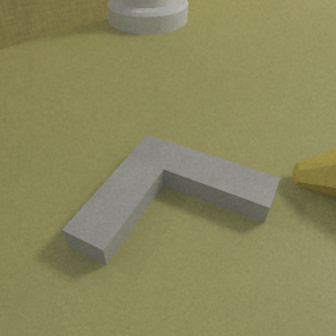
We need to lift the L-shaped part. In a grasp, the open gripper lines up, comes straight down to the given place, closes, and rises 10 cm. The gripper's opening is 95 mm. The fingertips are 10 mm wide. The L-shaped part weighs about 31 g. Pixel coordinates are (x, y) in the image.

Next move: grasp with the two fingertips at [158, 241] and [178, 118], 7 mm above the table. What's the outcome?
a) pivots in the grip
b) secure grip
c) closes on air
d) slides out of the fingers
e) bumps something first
b
